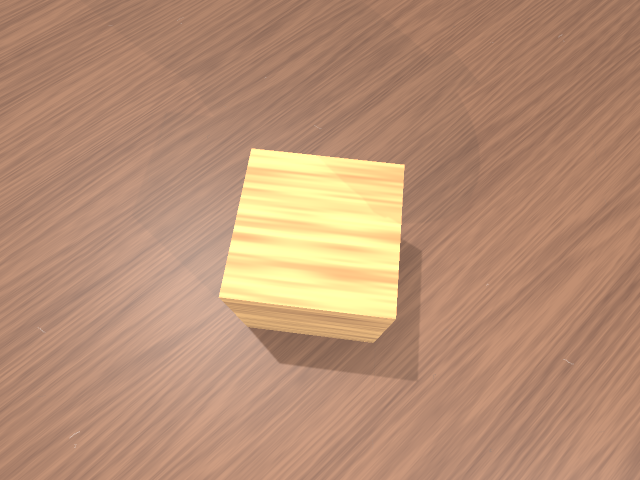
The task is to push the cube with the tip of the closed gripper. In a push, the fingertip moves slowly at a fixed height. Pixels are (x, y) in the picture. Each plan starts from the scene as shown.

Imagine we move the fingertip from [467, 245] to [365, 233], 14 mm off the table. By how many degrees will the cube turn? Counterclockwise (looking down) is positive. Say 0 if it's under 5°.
6

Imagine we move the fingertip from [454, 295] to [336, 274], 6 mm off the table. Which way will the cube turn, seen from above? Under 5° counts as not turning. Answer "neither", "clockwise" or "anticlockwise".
neither

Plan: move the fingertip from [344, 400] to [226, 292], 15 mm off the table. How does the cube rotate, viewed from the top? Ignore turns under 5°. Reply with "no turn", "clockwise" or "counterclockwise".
clockwise

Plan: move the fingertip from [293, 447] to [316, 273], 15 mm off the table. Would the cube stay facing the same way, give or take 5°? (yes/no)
yes

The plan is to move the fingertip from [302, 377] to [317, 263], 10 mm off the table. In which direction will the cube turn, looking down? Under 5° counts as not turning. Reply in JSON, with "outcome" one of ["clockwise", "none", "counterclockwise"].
{"outcome": "none"}

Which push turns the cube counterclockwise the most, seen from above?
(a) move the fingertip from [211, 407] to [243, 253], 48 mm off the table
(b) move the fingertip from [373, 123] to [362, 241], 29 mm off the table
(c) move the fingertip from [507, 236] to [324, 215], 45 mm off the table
(c)

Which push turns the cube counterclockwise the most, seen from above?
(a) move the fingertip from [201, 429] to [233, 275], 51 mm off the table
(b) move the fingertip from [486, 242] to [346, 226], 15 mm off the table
(b)
